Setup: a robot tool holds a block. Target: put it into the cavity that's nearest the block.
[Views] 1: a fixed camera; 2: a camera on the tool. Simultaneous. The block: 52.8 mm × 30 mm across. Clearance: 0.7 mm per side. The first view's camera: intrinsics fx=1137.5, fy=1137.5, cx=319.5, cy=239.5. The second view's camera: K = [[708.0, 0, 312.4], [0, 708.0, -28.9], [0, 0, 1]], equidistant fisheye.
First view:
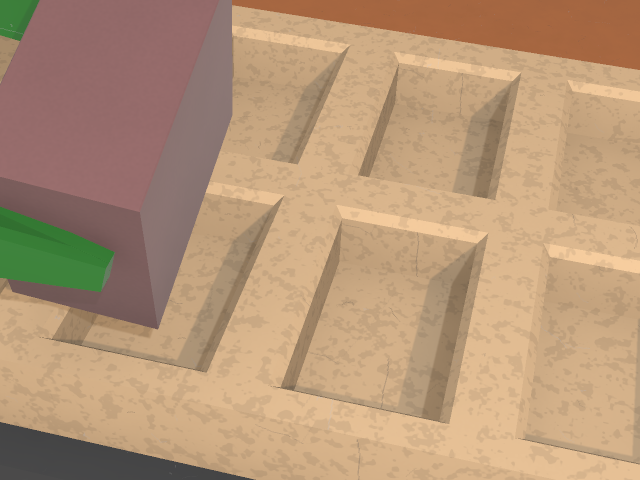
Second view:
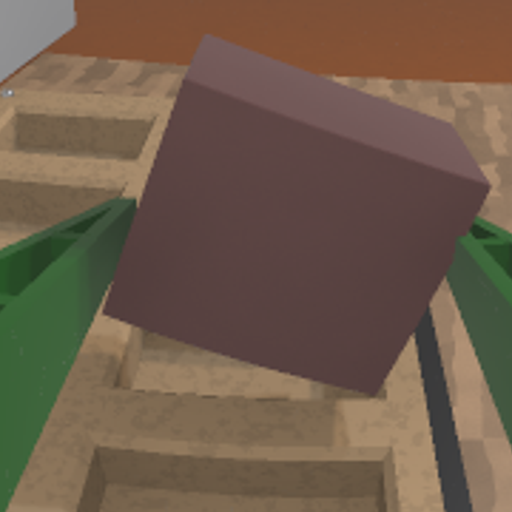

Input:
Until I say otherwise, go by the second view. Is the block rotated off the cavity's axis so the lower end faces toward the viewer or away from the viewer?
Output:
Toward
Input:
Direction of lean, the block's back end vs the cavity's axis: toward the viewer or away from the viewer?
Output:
Away
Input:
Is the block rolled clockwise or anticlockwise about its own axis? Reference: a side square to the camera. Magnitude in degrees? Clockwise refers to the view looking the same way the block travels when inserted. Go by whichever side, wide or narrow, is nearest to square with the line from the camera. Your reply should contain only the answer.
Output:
11 degrees anticlockwise
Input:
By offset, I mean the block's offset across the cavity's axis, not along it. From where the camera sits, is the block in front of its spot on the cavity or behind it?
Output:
in front
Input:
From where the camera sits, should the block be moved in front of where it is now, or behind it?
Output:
behind
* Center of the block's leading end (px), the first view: (127, 199)
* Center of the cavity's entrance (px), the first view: (170, 260)
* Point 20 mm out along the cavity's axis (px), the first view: (165, 187)
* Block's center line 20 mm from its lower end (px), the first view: (119, 148)
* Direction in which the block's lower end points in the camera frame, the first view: [-0.06, 0.46, 0.88]
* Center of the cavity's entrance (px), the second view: (247, 339)
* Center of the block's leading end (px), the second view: (244, 315)
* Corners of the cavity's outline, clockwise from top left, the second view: (140, 288), (366, 296), (376, 392), (111, 380)
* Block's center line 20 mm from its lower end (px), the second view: (280, 236)
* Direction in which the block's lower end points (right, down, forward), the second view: [-0.37, 0.92, 0.12]
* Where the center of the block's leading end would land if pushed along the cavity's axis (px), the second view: (247, 366)
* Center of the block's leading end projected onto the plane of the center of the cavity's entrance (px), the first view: (132, 254)
